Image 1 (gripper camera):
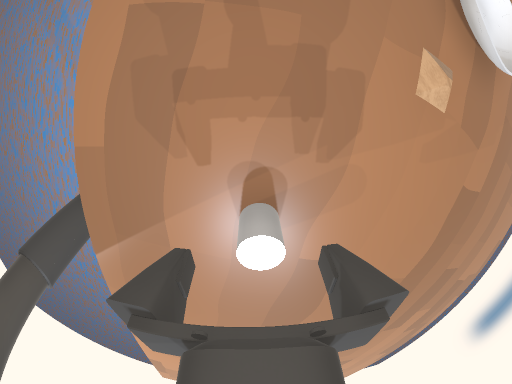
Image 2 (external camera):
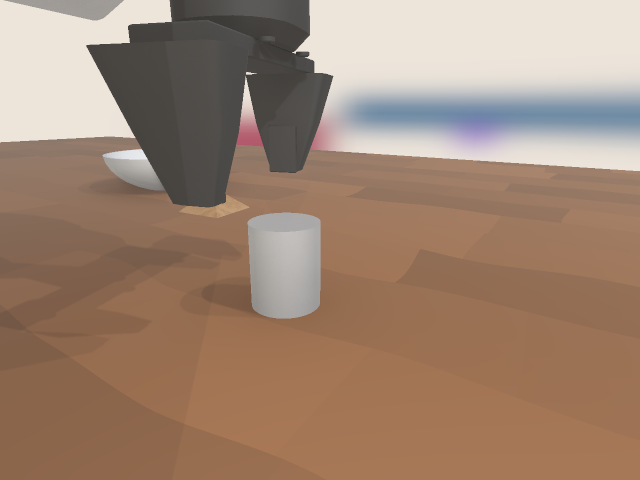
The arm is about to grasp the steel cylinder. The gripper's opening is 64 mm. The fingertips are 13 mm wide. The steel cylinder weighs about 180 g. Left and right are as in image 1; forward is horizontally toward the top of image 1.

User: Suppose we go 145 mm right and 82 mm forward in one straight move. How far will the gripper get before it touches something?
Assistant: All the way
